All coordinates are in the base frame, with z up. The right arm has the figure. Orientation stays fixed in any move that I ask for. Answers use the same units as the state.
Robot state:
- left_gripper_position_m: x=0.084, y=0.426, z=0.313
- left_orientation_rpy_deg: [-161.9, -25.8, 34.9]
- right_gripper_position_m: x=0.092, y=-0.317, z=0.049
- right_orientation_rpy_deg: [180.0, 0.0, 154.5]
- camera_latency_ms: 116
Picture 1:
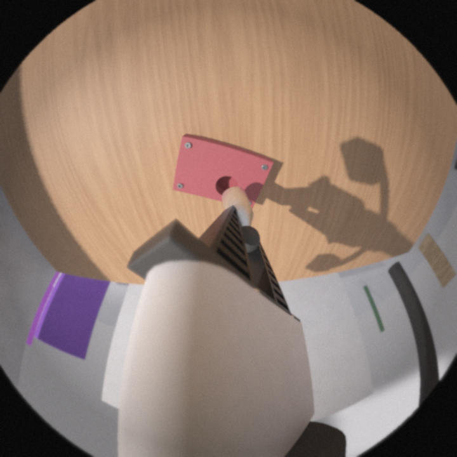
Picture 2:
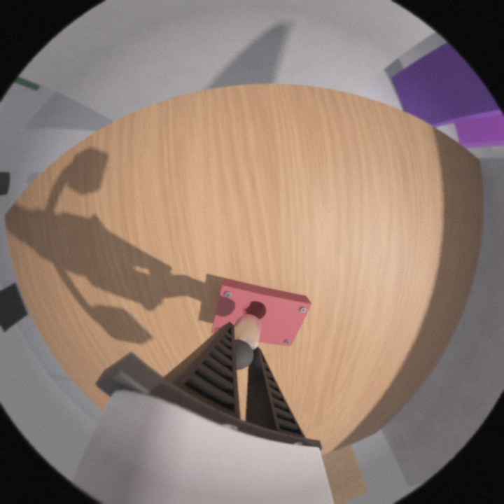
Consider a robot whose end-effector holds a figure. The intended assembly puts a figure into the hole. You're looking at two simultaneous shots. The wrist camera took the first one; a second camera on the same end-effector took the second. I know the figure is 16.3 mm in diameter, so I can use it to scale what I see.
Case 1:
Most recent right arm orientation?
[180.0, 0.0, 154.5]

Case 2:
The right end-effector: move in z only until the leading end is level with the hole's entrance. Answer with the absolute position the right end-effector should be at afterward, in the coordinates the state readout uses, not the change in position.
x=0.092, y=-0.317, z=0.033
